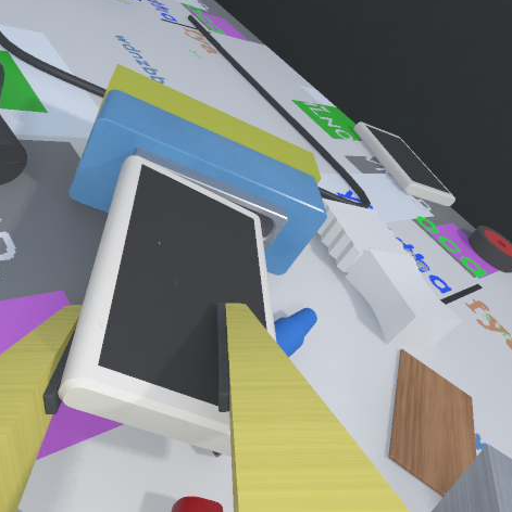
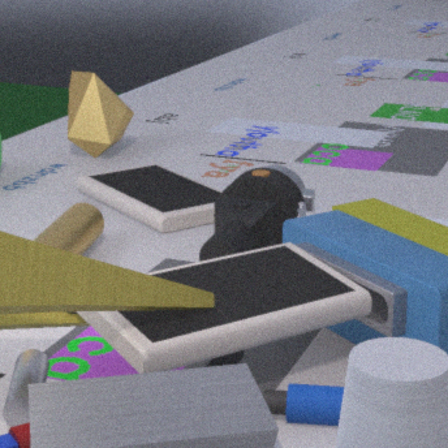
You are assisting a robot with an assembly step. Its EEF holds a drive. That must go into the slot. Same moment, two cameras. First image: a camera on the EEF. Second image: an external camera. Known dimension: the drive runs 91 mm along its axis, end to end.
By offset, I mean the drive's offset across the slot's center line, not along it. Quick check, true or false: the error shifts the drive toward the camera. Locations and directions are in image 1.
True
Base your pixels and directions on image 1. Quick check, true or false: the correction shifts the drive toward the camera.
False
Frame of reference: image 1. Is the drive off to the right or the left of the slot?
It's off to the left.
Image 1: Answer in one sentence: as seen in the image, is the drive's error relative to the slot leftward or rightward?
Its error is leftward.
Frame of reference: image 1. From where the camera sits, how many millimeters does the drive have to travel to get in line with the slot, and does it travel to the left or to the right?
4.3 mm, to the right
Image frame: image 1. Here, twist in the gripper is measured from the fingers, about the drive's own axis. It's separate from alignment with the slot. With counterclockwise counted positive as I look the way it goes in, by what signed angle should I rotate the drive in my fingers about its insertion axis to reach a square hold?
31°
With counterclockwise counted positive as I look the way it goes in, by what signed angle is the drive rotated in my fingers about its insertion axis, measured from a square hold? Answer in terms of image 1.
-31°
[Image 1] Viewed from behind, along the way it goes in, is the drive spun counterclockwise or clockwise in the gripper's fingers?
clockwise
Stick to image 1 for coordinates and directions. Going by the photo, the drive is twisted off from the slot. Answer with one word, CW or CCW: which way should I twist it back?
CCW
